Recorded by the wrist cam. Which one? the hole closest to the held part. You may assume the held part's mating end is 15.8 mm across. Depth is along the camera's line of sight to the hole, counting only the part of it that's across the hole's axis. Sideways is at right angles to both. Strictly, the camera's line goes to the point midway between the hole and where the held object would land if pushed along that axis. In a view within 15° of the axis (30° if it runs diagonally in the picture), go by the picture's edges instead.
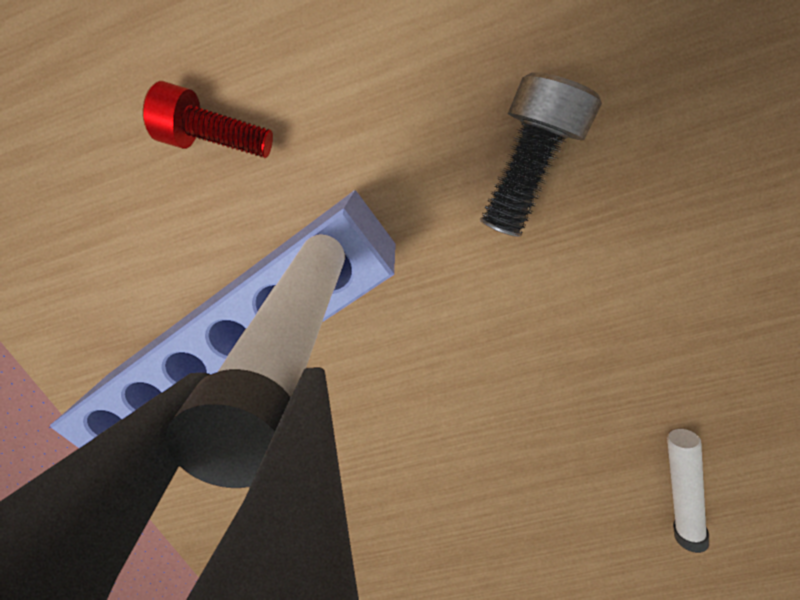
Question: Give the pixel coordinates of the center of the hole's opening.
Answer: (328, 270)
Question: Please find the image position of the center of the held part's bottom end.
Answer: (323, 254)
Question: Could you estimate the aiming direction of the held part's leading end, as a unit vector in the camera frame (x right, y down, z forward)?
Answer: [0.01, -0.44, 0.90]
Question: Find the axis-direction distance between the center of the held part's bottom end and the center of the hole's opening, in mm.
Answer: 2.6 mm
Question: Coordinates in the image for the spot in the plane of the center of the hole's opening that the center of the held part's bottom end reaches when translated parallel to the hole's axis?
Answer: (324, 252)
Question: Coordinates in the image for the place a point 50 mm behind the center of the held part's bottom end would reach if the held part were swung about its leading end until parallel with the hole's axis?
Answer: (288, 317)
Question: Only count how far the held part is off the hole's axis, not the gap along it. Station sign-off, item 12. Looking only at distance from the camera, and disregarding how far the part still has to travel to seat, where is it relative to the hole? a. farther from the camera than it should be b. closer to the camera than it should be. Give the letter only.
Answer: b
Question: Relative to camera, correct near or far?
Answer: Far
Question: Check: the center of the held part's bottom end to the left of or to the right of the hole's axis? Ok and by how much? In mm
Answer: Left, 4.4 mm
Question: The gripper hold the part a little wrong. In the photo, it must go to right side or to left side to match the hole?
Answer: Right side
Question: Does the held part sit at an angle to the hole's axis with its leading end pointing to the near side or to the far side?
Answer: Near side
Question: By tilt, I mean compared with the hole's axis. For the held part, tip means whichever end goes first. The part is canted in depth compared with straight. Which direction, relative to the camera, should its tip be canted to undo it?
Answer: Away from the camera
